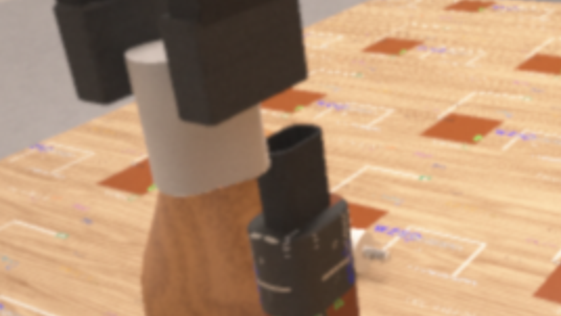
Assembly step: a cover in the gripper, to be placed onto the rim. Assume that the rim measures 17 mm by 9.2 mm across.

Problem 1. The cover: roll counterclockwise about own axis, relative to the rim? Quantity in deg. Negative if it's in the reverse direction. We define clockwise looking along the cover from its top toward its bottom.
-23

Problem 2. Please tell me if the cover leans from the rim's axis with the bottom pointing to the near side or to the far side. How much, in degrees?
near side, 1°

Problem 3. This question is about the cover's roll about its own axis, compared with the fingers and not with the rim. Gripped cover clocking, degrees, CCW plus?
-23°

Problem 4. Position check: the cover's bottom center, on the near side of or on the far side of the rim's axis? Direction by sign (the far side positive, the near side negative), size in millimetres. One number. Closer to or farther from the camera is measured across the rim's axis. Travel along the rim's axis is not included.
-15

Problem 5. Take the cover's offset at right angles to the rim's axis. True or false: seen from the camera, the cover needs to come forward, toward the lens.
False

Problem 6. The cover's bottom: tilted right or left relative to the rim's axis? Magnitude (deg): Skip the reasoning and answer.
left, 1°

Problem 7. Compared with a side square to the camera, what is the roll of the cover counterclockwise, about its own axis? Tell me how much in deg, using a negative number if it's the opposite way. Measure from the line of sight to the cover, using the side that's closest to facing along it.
20

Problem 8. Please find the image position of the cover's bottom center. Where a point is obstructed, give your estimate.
[213, 175]

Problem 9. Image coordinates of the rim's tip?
[287, 138]

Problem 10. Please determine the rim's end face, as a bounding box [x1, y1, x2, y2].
[251, 123, 322, 154]

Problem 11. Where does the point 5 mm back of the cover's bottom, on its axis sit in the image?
[208, 149]

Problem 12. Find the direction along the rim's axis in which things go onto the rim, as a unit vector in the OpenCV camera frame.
[0.06, 0.85, 0.52]

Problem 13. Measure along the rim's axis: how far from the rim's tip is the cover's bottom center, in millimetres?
1 mm

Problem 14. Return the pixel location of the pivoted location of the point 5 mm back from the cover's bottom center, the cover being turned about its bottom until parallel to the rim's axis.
[208, 149]

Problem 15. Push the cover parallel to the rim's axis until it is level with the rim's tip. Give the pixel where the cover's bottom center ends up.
[213, 177]

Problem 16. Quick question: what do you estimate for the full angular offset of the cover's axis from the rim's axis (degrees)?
1°
